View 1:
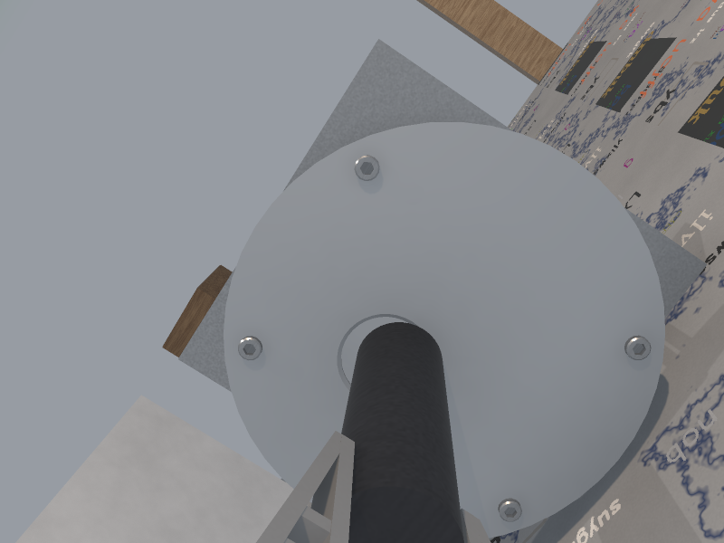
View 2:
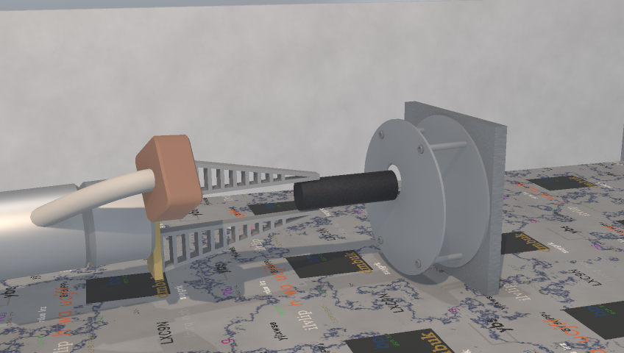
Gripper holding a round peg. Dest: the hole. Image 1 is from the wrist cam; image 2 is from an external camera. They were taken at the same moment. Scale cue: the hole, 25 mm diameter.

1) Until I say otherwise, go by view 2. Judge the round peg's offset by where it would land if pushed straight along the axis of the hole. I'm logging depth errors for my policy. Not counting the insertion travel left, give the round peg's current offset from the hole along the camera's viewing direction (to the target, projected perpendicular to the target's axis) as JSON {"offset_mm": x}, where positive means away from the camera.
{"offset_mm": -1.3}
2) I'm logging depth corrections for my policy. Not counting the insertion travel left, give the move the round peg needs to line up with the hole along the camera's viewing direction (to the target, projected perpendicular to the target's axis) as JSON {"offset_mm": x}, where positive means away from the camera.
{"offset_mm": 1.3}
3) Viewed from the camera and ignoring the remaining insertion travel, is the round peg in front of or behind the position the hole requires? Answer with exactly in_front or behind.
in_front
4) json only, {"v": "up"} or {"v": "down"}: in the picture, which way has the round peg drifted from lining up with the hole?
{"v": "down"}
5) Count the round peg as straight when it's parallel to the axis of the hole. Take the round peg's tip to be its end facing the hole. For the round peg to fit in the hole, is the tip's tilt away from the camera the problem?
No
